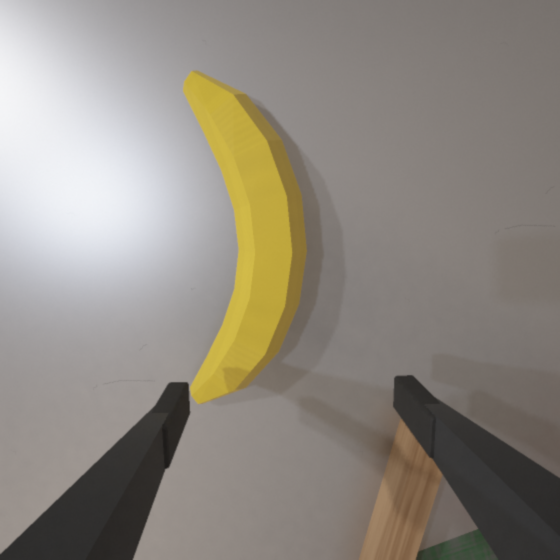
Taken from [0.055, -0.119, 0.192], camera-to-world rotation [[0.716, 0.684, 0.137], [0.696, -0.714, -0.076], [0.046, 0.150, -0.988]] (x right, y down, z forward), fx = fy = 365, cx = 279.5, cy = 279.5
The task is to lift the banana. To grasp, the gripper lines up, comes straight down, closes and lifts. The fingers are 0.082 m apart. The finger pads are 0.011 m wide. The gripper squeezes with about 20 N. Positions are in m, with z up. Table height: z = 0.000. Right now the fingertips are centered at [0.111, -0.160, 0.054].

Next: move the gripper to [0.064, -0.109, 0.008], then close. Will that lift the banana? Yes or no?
Yes

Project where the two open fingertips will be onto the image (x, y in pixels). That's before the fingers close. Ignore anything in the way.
[206, 223] and [370, 221]

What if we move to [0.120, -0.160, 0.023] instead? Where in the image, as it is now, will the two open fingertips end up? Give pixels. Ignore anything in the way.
[217, 380] and [384, 376]

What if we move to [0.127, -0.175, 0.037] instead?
[201, 425] and [379, 419]

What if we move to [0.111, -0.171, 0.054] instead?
[171, 417] and [373, 410]

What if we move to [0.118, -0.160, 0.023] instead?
[214, 377] and [380, 372]

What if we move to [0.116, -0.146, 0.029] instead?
[228, 360] and [403, 355]

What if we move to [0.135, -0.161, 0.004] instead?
[239, 384] and [388, 380]

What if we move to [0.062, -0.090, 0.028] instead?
[226, 189] and [411, 188]
